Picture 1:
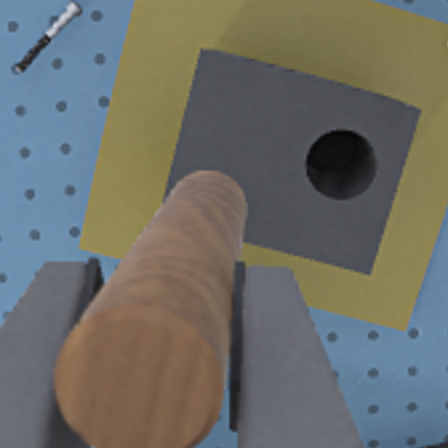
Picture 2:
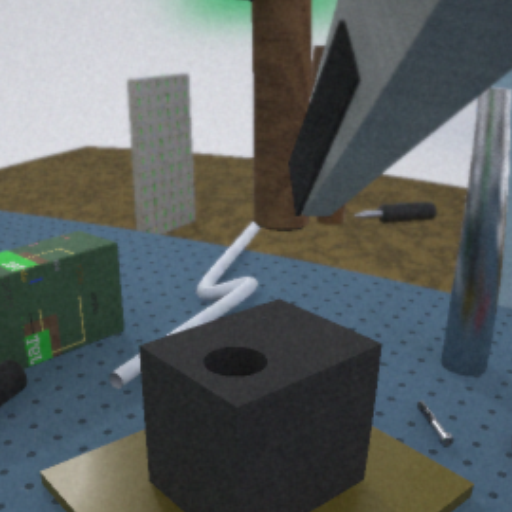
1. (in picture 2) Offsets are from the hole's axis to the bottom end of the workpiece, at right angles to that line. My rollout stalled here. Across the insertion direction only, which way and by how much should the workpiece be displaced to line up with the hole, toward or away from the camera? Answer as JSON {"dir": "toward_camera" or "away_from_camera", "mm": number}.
{"dir": "toward_camera", "mm": 25.2}

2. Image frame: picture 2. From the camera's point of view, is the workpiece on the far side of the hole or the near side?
The far side

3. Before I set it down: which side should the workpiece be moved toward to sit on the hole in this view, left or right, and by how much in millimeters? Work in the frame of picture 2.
Left, 11.1 millimeters

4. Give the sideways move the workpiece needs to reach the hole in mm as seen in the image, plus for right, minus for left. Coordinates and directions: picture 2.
-11.1 mm
